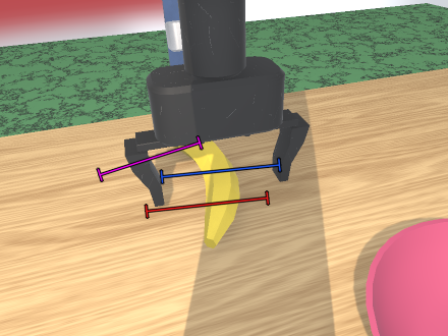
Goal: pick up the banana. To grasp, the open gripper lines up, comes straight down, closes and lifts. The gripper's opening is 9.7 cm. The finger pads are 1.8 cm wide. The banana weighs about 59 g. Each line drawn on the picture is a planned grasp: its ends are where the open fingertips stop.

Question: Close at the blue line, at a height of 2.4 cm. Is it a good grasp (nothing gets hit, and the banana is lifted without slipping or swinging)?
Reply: No
